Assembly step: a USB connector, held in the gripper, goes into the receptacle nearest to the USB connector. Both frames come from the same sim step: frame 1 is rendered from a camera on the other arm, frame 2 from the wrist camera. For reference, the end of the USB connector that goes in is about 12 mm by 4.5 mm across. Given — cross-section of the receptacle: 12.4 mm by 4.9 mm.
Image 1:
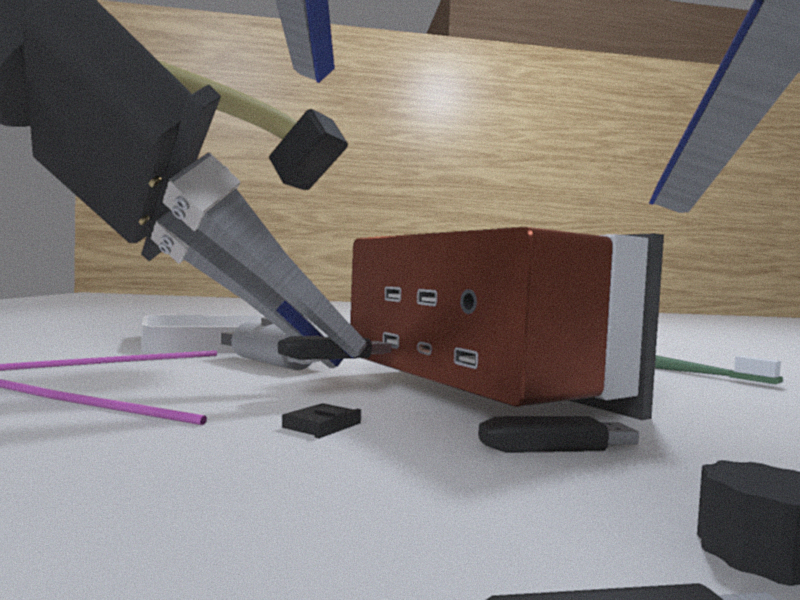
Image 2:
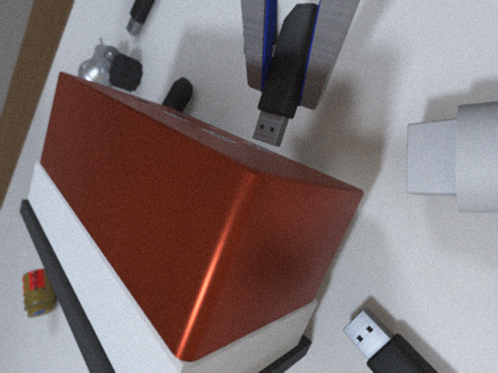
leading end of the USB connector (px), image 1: [384, 347]
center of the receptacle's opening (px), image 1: [390, 340]
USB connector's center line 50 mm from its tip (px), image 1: [288, 347]
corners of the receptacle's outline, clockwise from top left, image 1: [384, 333], [397, 336], [397, 347], [383, 343]
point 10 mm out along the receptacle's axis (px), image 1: [372, 340]
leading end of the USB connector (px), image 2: [265, 142]
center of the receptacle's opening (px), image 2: [257, 147]
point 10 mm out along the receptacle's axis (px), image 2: [266, 123]
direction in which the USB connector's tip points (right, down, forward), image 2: [-0.29, 0.94, 0.20]
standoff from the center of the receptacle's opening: 2.9 mm
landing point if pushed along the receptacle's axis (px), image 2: [263, 149]
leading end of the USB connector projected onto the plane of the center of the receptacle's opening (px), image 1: [389, 346]
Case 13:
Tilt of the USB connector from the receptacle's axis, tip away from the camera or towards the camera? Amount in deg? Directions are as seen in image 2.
0°
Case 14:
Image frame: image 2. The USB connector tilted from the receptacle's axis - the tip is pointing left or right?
right
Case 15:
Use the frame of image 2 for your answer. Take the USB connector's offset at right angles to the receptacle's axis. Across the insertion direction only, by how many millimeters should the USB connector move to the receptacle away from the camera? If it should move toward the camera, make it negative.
-2.1 mm
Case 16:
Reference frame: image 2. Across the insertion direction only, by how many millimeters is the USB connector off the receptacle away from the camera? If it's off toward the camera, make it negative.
+2.1 mm
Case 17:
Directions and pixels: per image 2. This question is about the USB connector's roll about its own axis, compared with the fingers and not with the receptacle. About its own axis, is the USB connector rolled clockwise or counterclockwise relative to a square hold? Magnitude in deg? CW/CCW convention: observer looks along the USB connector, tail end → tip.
clockwise, 20°
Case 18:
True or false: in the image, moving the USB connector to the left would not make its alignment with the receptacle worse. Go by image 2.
True
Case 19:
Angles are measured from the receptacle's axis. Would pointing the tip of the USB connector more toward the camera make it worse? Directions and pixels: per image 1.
No
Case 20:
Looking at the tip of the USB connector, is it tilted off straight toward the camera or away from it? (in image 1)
Away
